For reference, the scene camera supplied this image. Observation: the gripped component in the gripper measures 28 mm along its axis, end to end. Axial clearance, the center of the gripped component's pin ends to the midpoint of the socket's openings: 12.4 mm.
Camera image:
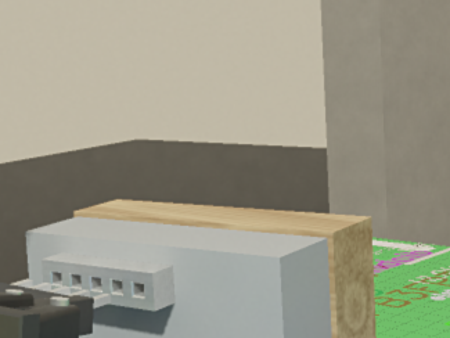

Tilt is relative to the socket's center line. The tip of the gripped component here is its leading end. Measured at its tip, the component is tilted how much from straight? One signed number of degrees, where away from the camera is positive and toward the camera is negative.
-3.3°
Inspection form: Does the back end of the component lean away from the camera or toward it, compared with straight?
The back end leans 3.3° away from the camera.
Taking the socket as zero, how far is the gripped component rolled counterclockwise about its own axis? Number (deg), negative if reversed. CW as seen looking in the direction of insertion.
-0.5
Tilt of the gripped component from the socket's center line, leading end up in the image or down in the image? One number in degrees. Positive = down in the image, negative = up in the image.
1.3
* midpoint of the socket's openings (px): (95, 284)
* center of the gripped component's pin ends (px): (67, 290)
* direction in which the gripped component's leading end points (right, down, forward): [0.74, -0.14, 0.66]
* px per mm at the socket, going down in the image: 3.3
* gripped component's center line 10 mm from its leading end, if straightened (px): (45, 298)
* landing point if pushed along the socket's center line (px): (93, 281)
